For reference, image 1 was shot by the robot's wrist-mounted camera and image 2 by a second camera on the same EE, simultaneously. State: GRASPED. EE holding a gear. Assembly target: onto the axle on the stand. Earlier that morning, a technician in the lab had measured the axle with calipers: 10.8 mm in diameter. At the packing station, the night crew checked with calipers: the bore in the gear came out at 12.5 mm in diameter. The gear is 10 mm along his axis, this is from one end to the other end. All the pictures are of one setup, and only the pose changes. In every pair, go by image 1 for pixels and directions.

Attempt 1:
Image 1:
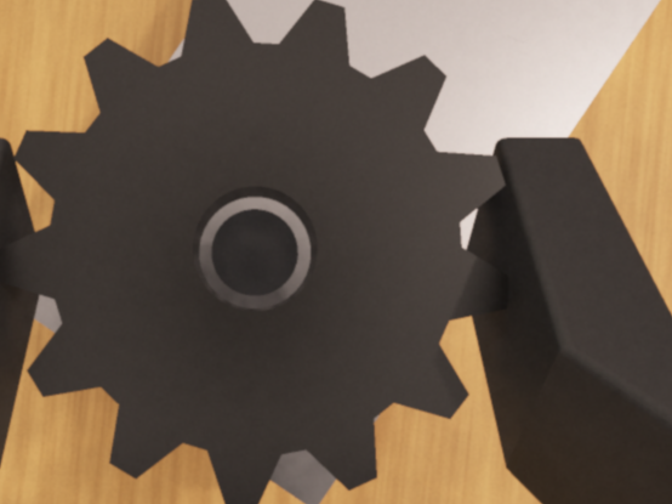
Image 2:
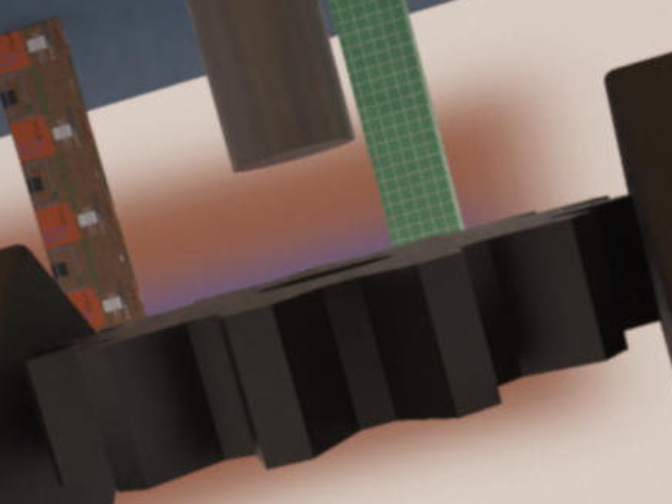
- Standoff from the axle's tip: 10 mm

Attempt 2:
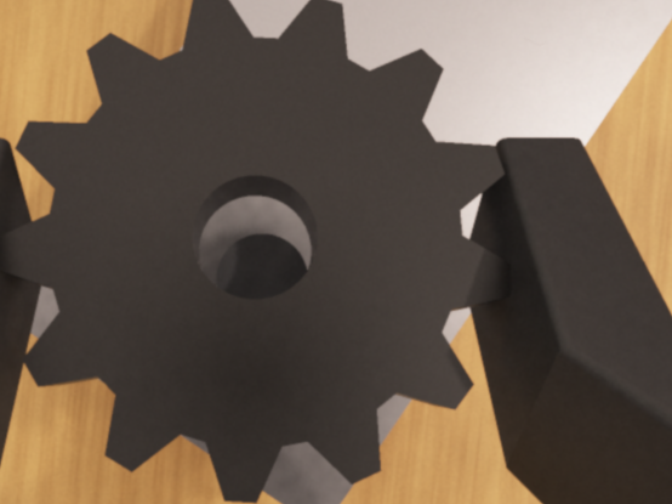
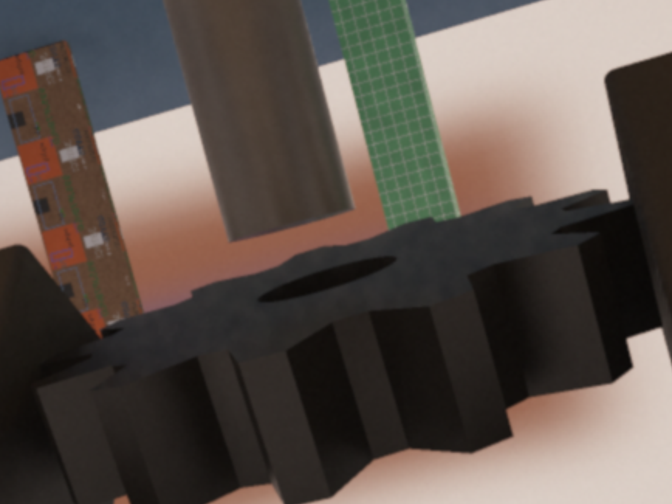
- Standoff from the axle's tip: 5 mm

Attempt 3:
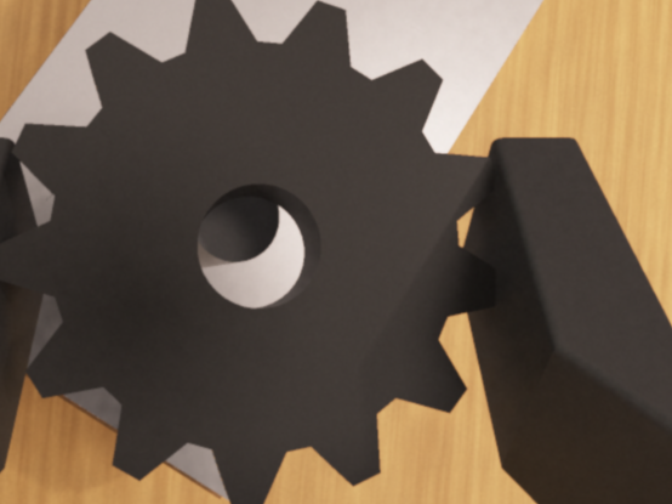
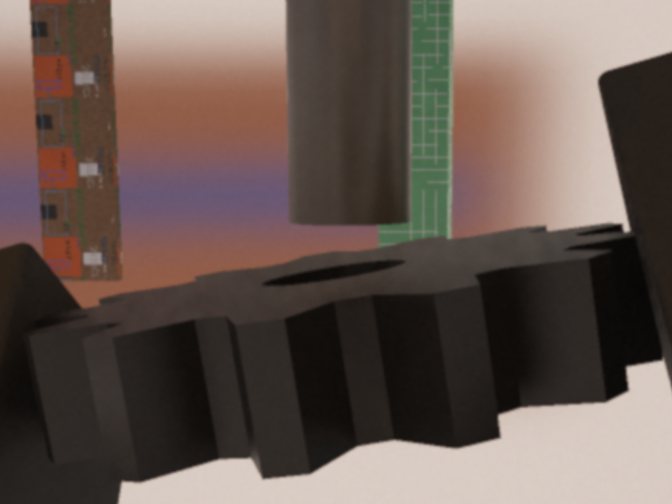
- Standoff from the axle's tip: 4 mm

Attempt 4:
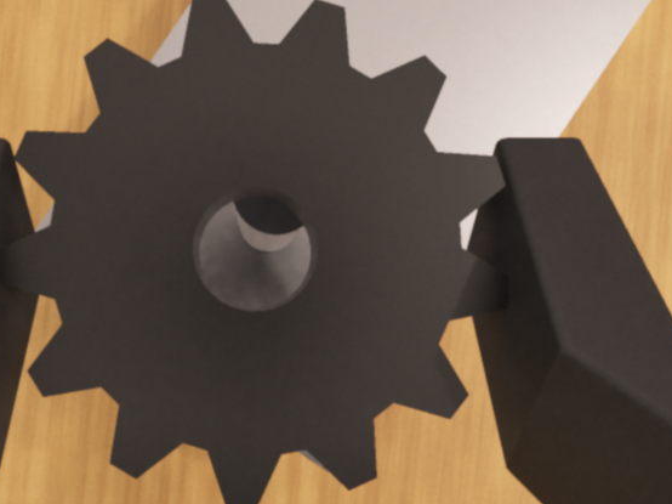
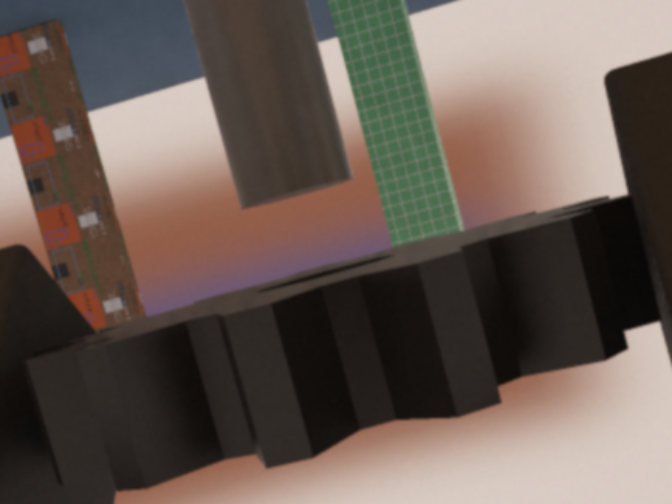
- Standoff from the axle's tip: 7 mm
